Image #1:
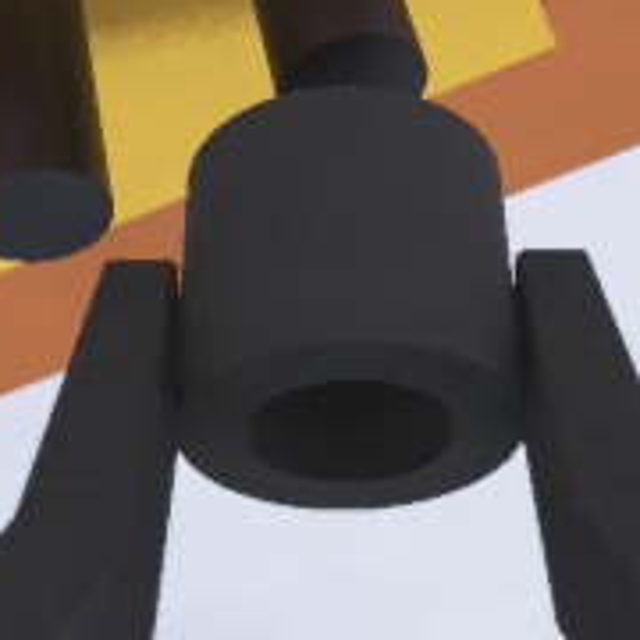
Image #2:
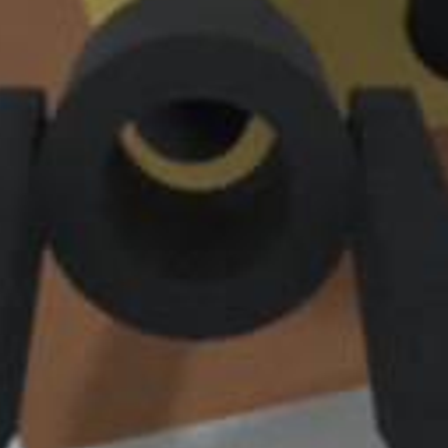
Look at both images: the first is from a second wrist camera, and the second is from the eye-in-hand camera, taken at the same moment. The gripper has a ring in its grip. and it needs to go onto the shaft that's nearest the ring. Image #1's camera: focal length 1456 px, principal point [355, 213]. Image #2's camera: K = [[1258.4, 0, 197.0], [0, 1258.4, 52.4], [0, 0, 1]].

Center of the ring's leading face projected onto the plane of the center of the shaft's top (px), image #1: [322, 107]
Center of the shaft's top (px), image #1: [353, 88]
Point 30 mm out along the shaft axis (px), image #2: [110, 207]
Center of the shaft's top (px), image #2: [188, 104]
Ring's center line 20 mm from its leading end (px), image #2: [197, 185]
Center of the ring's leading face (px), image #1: [344, 187]
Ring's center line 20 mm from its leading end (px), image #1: [349, 413]
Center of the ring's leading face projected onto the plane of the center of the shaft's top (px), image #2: [214, 89]
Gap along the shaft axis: 8.5 mm
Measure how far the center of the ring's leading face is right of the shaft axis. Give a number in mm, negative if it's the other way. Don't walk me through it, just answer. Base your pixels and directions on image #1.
-2.8
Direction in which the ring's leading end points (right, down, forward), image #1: [-0.02, -0.80, 0.60]
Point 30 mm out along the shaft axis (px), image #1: [446, 406]
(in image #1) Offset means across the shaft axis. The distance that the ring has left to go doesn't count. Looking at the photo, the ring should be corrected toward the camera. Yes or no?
Yes
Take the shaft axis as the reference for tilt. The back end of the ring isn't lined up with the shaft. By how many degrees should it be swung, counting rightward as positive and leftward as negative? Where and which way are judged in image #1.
+11°
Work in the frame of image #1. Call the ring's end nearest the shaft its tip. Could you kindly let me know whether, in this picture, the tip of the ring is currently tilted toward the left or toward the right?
The tip is tilted toward the right.
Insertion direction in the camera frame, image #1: [-0.22, -0.78, 0.59]
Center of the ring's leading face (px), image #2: [197, 112]
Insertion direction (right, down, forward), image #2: [0.19, -0.22, 0.96]
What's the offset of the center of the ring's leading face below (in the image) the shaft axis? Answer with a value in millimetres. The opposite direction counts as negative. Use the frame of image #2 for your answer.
-1.7
